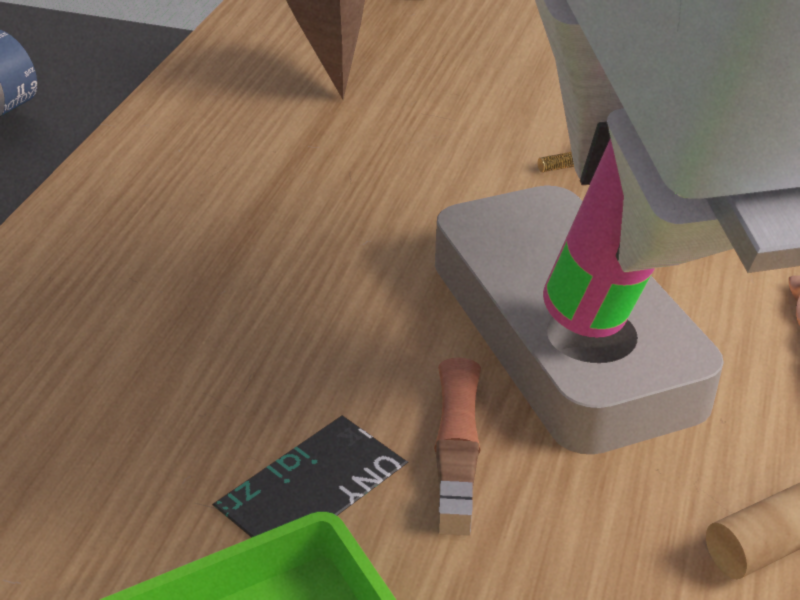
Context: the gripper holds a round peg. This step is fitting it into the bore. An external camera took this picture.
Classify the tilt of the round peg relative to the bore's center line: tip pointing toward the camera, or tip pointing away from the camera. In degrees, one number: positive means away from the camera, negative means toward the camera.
+8
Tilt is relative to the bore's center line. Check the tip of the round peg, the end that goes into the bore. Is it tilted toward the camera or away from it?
Away from it
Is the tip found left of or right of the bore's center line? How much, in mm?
left, 2.6 mm
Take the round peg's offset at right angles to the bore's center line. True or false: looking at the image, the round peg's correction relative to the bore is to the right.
True
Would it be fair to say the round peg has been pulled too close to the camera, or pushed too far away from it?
pulled
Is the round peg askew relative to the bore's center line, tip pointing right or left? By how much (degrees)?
left, 13°
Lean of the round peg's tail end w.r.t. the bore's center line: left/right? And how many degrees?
right, 13°
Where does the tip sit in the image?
(585, 302)
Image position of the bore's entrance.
(592, 333)
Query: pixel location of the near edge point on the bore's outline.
(588, 362)
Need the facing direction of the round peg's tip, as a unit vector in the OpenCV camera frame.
[-0.20, 0.64, 0.74]
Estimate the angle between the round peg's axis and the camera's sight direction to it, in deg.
45°
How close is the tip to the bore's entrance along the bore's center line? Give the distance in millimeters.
10.0 mm
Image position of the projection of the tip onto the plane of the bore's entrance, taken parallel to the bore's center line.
(580, 334)
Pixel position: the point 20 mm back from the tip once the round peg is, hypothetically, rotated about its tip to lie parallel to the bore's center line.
(595, 234)
